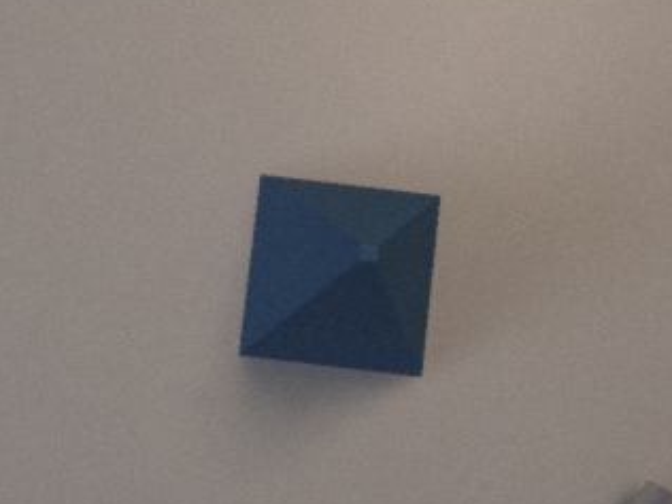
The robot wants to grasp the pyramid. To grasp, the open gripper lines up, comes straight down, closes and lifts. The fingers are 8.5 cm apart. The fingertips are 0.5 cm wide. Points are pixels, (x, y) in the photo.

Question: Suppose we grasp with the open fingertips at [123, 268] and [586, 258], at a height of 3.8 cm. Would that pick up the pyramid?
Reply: Yes.
